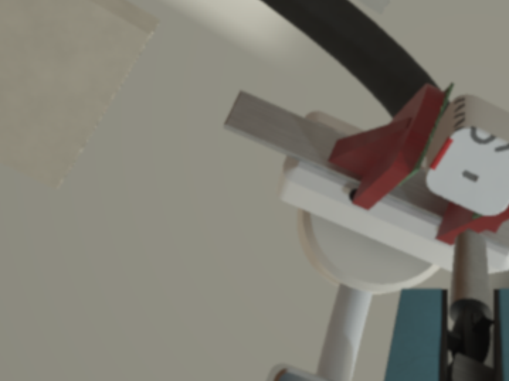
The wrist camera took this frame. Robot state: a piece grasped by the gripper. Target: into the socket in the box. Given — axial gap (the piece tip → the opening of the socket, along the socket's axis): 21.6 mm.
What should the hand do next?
It's lined up and straight, so push it straight in.
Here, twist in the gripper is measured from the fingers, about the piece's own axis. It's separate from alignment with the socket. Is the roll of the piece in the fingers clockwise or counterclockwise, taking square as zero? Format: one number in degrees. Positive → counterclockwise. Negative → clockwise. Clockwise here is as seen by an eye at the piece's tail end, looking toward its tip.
-29
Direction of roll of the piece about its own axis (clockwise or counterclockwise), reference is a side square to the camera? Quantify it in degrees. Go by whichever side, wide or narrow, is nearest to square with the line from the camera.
Clockwise, 29°
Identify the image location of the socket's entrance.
(470, 176)
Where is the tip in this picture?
(470, 230)
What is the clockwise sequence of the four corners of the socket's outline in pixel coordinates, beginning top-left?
(464, 169), (479, 176), (475, 182), (460, 175)
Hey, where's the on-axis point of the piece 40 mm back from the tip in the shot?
(470, 364)
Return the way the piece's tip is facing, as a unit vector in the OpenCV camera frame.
[0.00, -0.49, 0.87]
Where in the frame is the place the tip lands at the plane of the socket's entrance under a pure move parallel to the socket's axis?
(469, 176)
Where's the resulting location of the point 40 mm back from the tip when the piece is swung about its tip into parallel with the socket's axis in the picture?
(471, 364)
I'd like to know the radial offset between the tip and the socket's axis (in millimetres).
0.1 mm
